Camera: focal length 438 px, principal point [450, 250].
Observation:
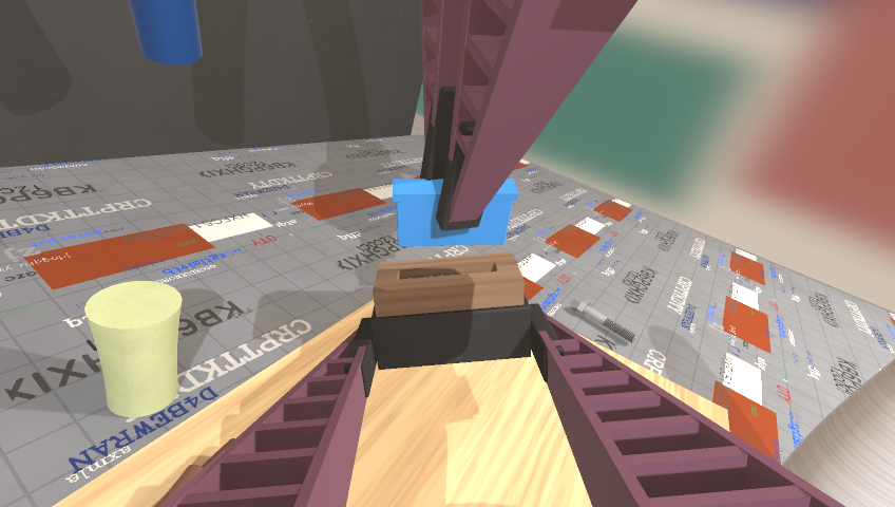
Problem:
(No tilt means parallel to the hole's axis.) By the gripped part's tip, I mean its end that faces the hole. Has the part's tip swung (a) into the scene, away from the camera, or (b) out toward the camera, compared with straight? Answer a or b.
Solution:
a
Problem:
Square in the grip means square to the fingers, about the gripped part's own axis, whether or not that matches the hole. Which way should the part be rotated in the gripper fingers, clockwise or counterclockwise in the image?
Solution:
Counterclockwise
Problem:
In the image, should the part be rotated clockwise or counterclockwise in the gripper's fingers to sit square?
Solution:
counterclockwise
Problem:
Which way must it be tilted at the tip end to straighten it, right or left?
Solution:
right
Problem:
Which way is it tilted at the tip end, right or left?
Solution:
left
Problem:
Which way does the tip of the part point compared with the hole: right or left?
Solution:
Left
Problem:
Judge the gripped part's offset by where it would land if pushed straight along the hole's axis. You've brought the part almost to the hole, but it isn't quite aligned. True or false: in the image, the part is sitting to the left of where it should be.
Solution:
False
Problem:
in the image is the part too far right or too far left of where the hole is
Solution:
too far right
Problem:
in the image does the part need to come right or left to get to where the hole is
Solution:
left
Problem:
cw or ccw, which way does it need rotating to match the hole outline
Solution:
cw
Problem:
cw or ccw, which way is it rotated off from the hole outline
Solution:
ccw
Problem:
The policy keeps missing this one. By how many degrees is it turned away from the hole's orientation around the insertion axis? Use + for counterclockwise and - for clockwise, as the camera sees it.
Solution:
3°
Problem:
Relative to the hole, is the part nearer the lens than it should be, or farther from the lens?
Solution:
Nearer
